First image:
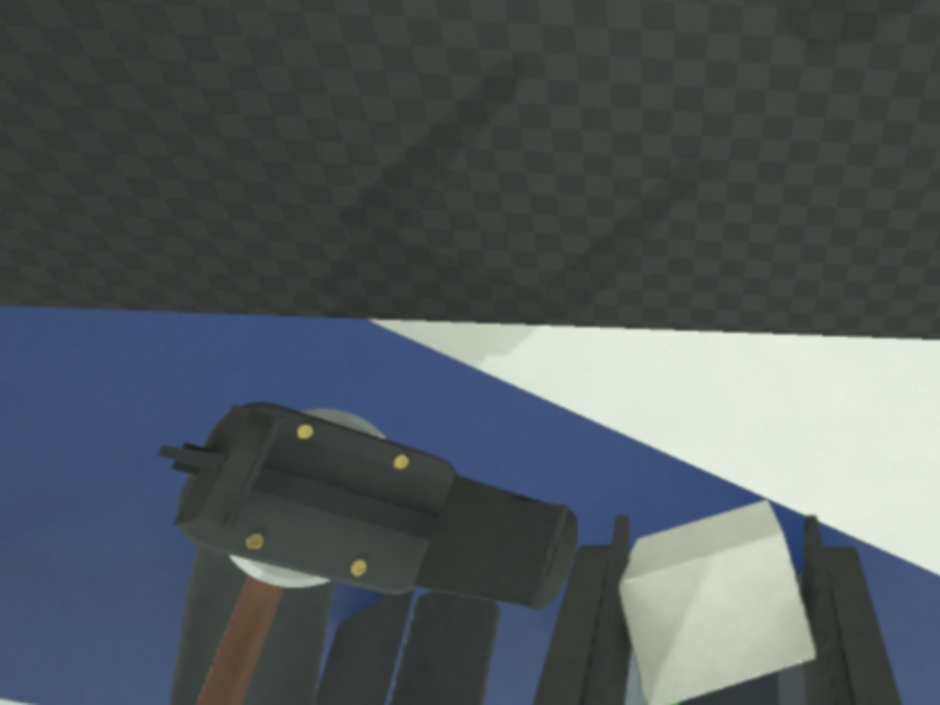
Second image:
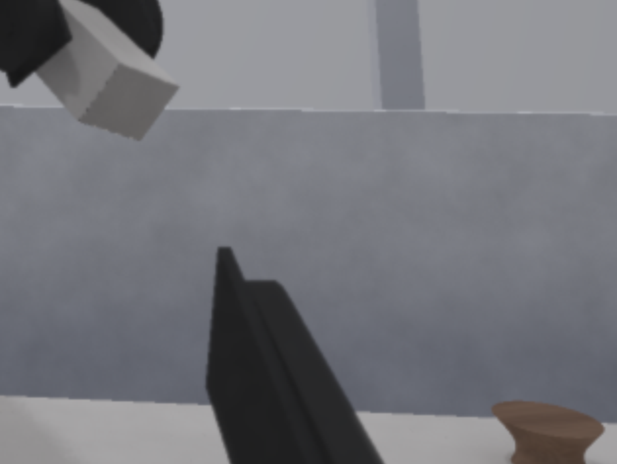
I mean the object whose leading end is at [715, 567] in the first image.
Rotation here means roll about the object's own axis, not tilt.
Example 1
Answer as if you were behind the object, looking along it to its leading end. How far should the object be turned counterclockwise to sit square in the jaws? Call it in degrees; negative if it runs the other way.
-16.2
